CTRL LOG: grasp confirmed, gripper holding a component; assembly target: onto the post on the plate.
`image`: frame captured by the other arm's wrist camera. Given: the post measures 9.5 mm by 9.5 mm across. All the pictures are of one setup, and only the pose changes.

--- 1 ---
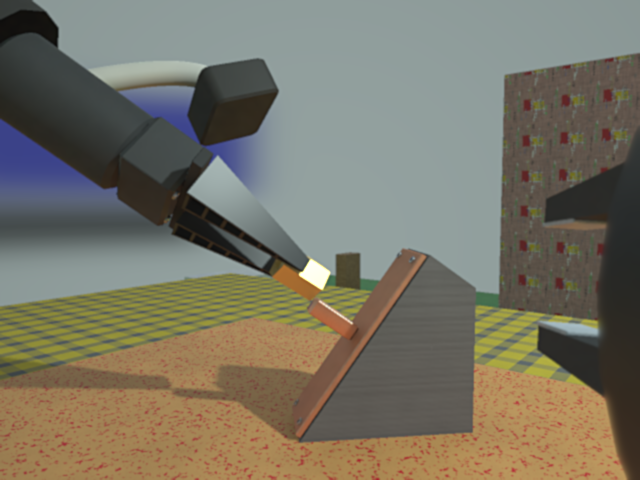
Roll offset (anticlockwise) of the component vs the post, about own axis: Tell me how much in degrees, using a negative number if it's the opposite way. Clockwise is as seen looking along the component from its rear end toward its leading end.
-1.5
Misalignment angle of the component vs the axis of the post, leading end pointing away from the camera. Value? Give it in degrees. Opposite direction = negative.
9.0
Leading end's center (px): (317, 284)
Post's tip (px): (311, 303)
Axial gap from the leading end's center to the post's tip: 1.9 mm

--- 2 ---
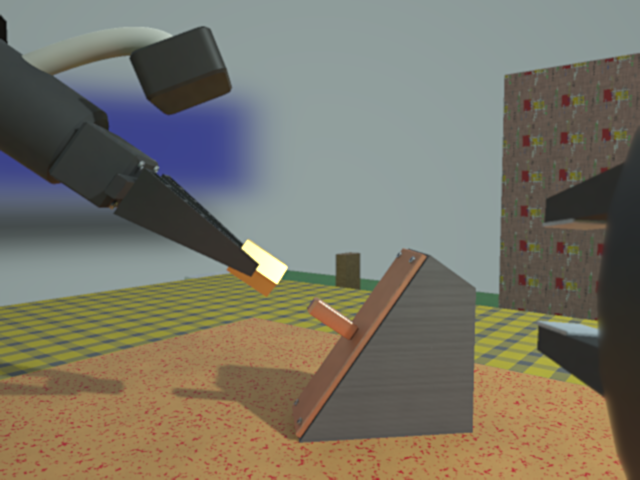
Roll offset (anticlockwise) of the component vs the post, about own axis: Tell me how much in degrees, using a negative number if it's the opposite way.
0.0
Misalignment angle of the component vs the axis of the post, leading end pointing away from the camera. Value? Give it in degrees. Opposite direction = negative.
0.0
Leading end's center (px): (276, 280)
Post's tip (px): (311, 303)
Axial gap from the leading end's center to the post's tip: 23.7 mm

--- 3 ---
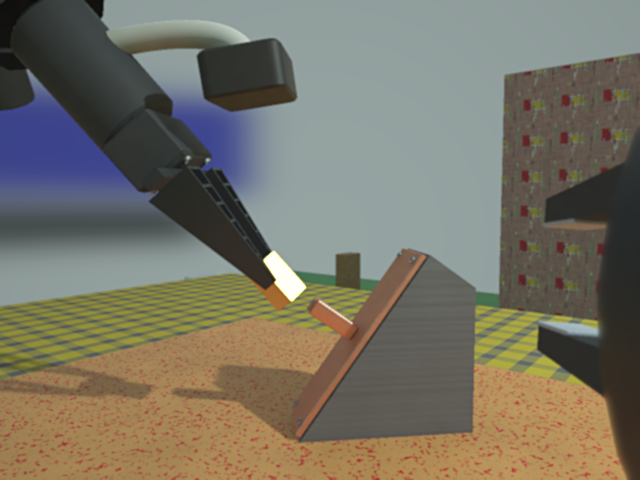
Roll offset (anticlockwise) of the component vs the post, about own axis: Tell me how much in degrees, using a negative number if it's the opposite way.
-1.0
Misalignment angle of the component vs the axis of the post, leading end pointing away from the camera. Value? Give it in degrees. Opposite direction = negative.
-3.2
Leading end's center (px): (292, 298)
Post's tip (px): (311, 303)
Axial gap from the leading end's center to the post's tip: 11.1 mm

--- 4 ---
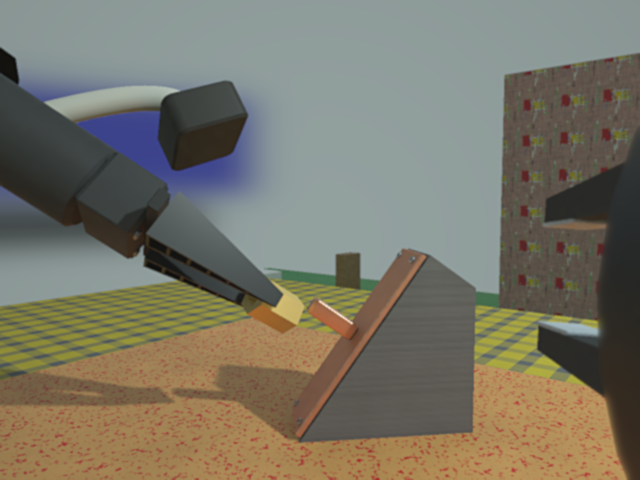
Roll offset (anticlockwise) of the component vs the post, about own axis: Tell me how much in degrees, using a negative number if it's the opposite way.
-4.3
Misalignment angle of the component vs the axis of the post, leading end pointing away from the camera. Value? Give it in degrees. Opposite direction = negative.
24.3
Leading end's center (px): (290, 315)
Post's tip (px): (311, 303)
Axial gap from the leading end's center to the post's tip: 5.7 mm

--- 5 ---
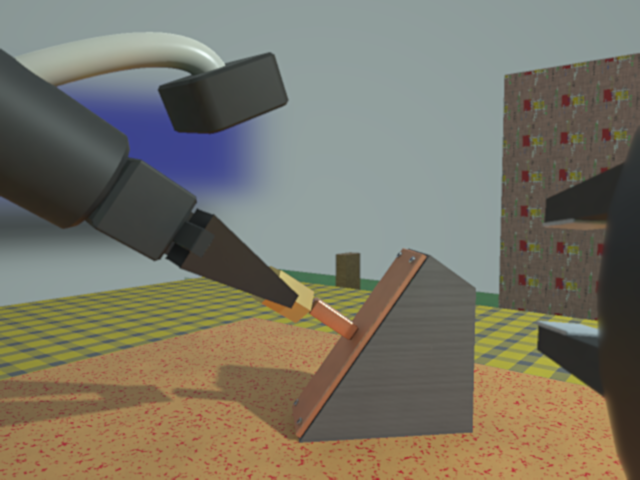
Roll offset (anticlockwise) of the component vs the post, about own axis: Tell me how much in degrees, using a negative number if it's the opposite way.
10.0
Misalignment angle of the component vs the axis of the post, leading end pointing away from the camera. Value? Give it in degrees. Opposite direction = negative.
26.8
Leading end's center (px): (299, 304)
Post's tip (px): (311, 303)
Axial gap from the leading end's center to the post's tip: 5.2 mm

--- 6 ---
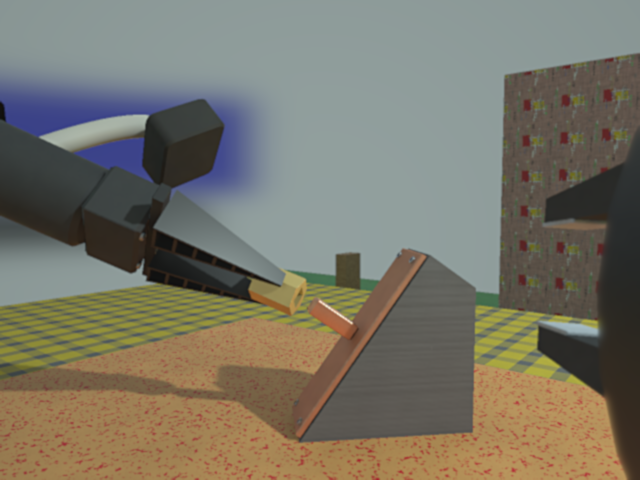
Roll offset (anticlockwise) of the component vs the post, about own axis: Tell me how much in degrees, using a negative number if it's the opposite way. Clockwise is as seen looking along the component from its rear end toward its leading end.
27.9
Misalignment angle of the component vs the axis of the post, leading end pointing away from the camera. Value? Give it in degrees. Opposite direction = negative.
-25.4
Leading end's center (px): (298, 297)
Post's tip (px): (311, 303)
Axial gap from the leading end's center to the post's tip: 7.1 mm
